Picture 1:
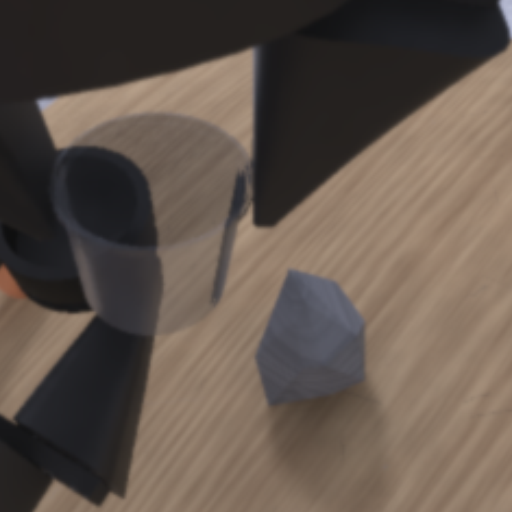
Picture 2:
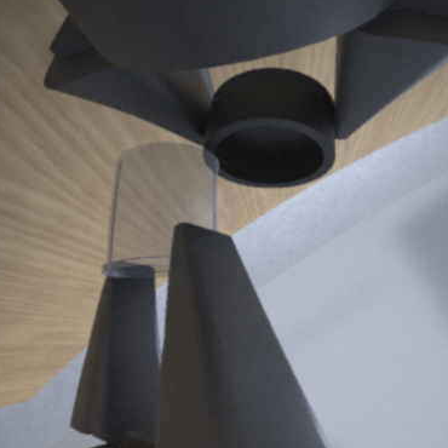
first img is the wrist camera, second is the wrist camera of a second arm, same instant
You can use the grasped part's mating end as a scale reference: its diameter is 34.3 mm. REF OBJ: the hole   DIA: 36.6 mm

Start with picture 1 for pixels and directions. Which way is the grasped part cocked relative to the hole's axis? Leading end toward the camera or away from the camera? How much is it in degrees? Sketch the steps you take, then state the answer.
Leading end at [154, 275]
30 mm back along its center line: [152, 194]
If it were straight, that would be at [140, 210]
The difference has a component of 13.3 px away from the camera
At about 3.93 px/mm, that's 13.3 / 3.93 = 3.4 mm
Its tail end leans asin(3.4 / 30) = 7° that way, so its leading end points toward the camera
Answer: toward, 7 degrees

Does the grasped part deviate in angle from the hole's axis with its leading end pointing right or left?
left

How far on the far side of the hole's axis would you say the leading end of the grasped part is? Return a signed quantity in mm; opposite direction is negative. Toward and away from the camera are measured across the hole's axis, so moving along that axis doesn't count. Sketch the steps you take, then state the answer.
Picture 1: leading end at [154, 275], hole at [67, 208]
Picture 2: leading end at [167, 164], hole at [268, 158]
Let g be the gap along the axis, d the offset away from picture 1's camera, and s the offset to the right in picture 1
s ≈ 15.4 mm
In picture 1 it looks -23.5 mm out along the axis: 0.59 g + 0.81 d - 0.06 s = -23.5
In picture 2 it looks 1.7 mm out along the axis: 0.84 g + 0.26 d + 0.47 s = 1.7
Solving: g = 2.6 mm, d = -29.8 mm
Answer: -29.8

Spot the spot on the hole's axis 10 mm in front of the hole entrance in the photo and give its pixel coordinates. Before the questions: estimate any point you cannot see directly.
[59, 187]

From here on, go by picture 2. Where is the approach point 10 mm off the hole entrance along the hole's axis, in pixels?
[267, 184]

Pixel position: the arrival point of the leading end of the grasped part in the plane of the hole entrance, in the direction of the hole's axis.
[168, 157]

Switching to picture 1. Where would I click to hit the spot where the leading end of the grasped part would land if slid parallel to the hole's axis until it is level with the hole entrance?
[155, 280]

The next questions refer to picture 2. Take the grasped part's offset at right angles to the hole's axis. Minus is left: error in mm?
-33.4 mm

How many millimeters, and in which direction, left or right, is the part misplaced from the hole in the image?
33.4 mm, left
